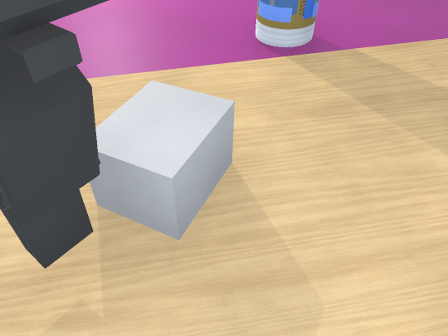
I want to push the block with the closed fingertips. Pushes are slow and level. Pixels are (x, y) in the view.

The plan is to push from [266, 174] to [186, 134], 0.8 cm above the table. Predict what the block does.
It slides, and turns counterclockwise by about 50° (seen from above).
